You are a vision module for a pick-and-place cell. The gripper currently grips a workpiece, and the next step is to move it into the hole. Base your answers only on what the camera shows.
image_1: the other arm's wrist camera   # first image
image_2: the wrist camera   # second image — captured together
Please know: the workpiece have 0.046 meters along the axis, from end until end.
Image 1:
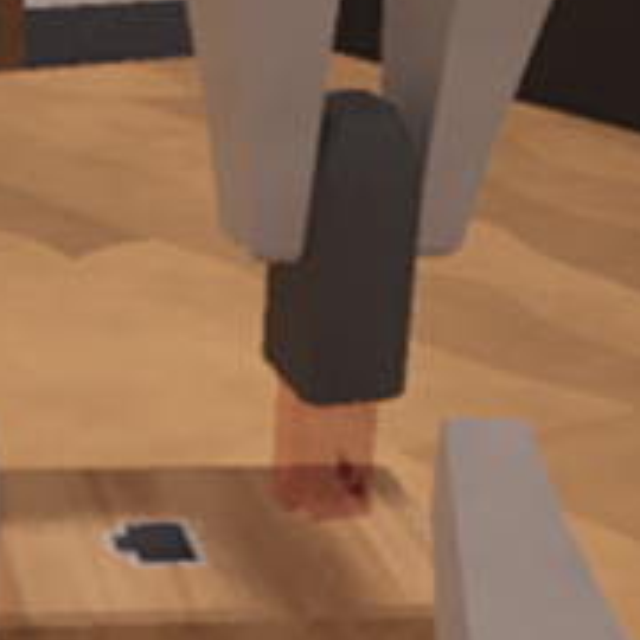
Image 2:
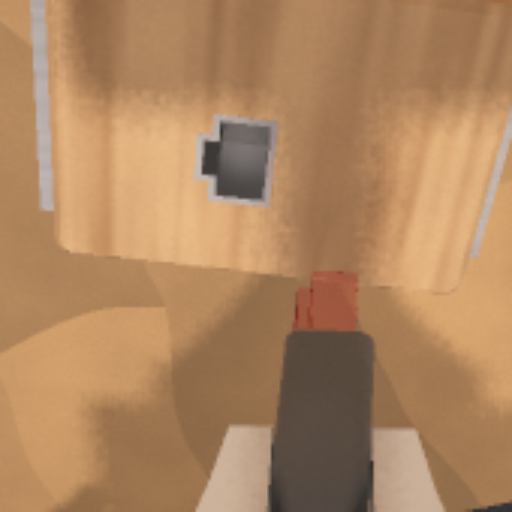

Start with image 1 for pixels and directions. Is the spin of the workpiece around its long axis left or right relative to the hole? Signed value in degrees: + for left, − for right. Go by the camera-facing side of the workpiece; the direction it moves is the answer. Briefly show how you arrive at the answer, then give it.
Across its tip, its midline runs from [287, 502] to [358, 495]
Matched to the hole, that would run from [285, 500] to [360, 497]
So it's rolled about 7° right
Answer: -7

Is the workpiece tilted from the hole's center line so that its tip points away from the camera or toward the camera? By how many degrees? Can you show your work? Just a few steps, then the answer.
If it were straight, the workpiece would be seen about 69° from end-on
It's seen about 65° from end-on
Its back end leans 69 - 65 = 4° toward the camera, so its tip points away from the camera
Answer: 4° away

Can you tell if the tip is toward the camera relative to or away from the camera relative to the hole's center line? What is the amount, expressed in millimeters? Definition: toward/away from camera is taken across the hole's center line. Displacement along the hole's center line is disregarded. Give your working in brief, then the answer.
Image 1: tip at [323, 498], hole at [160, 543]
Image 2: tip at [334, 300], hole at [242, 162]
Let g be the gap along the axis, d the offset away from image 1's camera, and s the offset to the right in image 1
s ≈ 18.8 mm
In image 1 it looks 6.2 mm out along the axis: 0.92 g + 0.39 d - 0.02 s = 6.2
In image 2 it looks 18.1 mm out along the axis: 0.53 g - 0.83 d + 0.19 s = 18.1
Solving: g = 11.5 mm, d = -10.2 mm
Answer: 10.2 mm toward

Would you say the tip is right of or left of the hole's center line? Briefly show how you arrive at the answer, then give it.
Tip at [323, 498], hole at [160, 543]
Gap along the axis ≈ 11.4 mm
Pushed straight in, it lands at [314, 588]
Its miss has a component of 157.0 px right
Scale that way ≈ 8.36 px/mm
Offset = 157.0 / 8.36 = 18.8 mm
Answer: right
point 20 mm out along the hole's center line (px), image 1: [170, 387]
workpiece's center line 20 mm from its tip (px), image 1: [334, 335]
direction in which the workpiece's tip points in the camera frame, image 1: [-0.02, 0.89, 0.46]
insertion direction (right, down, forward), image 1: [-0.05, 0.91, 0.40]
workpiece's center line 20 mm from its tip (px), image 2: [327, 397]
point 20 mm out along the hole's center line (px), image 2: [233, 243]
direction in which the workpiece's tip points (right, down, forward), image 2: [0.09, -0.78, 0.62]
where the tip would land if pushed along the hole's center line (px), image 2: [335, 255]

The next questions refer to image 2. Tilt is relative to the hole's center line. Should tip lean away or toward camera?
away

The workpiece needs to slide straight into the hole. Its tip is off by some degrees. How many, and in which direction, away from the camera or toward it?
3 degrees, toward the camera.
